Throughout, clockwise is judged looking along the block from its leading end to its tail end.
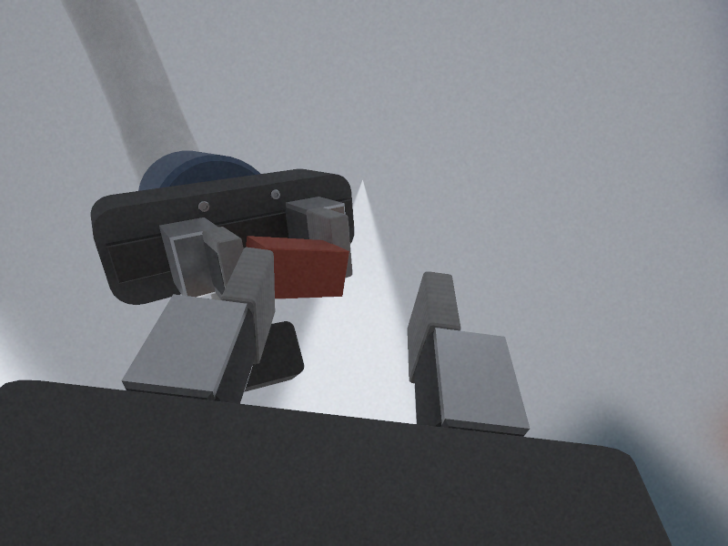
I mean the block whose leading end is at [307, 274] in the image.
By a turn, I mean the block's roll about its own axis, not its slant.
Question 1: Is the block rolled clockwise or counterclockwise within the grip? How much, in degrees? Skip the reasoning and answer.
15° clockwise
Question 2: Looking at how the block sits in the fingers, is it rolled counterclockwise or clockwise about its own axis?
Clockwise
